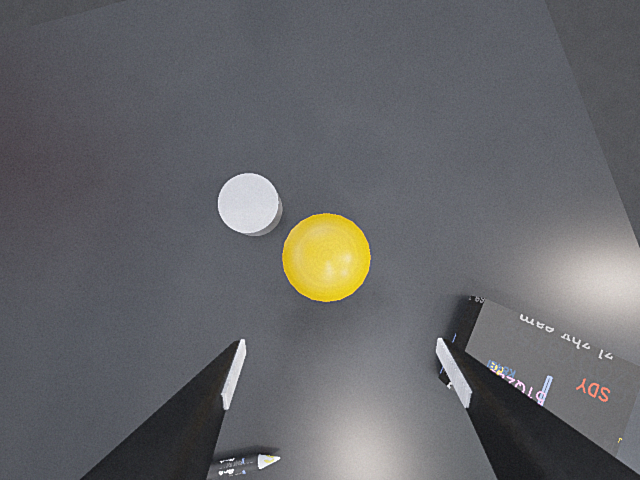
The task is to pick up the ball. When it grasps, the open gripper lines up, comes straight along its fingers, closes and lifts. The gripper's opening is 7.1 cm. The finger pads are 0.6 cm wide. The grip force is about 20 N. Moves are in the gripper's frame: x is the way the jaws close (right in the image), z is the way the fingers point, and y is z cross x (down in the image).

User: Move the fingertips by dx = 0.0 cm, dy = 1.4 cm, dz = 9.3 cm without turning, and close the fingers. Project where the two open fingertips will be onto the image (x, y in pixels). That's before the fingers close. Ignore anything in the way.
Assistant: (278, 269) and (384, 269)

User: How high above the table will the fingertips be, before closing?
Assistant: 3.4 cm

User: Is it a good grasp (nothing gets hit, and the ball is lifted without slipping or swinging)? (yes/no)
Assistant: yes
